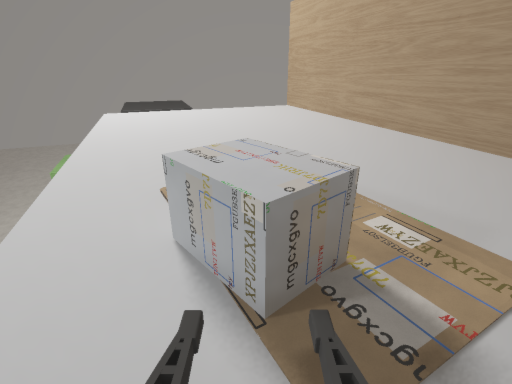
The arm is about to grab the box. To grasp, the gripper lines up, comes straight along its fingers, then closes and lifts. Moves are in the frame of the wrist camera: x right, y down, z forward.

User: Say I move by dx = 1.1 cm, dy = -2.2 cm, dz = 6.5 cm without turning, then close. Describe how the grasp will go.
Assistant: A finger hits the box on the way in.
